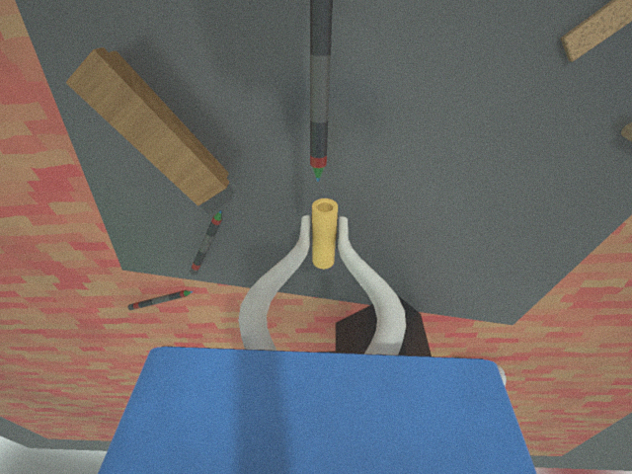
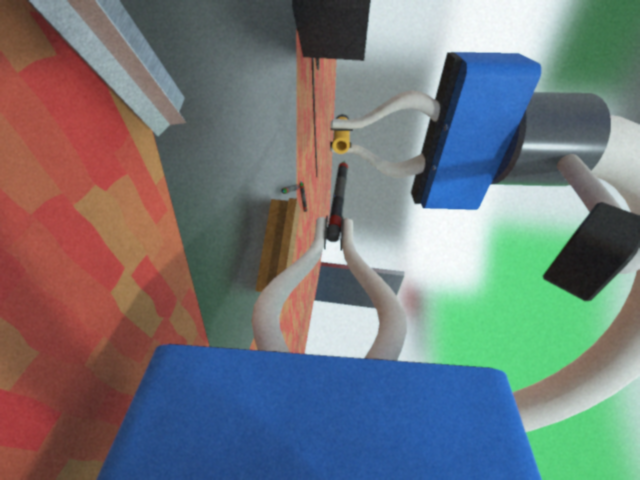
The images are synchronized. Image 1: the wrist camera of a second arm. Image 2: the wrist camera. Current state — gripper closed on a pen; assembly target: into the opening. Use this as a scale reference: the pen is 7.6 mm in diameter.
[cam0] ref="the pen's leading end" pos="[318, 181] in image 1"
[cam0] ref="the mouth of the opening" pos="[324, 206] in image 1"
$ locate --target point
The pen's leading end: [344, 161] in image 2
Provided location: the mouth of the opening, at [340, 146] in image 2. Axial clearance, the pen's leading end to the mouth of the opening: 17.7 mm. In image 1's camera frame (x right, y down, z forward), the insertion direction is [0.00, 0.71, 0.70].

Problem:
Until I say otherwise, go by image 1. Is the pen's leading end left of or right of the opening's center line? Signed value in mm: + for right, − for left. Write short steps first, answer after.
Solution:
Leading end at [318, 181], opening at [324, 206]
Gap along the axis ≈ 17.7 mm
Pushed straight in, it lands at [317, 209]
Its miss has a component of 7.1 px left
Scale that way ≈ 1.89 px/mm
Offset = 7.1 / 1.89 = 3.8 mm
Answer: -3.8
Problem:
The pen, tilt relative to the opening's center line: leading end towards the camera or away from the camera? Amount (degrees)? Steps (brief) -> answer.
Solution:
If it were straight, the pen would be seen about 56° from end-on
It's seen about 59° from end-on
Its tail end leans 59 - 56 = 3° away from the camera, so its leading end points towards the camera
Answer: Towards, 3°
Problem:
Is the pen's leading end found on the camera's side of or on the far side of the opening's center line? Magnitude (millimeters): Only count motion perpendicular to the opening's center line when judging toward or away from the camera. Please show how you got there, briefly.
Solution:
Image 1: leading end at [318, 181], opening at [324, 206]
Image 2: leading end at [344, 161], opening at [340, 146]
Let g be the gap along the axis, d the offset away from image 1's camera, and s the offset to the right in image 1
s ≈ -3.8 mm
In image 1 it looks 11.9 mm out along the axis: 0.78 g + 0.62 d + 0.01 s = 11.9
In image 2 it looks 3.1 mm across the axis (right is positive): -1.0 d - 0.01 s = 3.1
Solving: g = 17.7 mm, d = -3.1 mm
Answer: Camera's side, 3.1 mm
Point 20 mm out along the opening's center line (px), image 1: [325, 173]
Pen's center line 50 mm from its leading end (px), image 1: [320, 64]
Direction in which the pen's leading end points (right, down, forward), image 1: [-0.01, 0.75, 0.66]
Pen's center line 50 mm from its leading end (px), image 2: [338, 197]
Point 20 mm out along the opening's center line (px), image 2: [340, 158]
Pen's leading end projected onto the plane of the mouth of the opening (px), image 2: [344, 150]
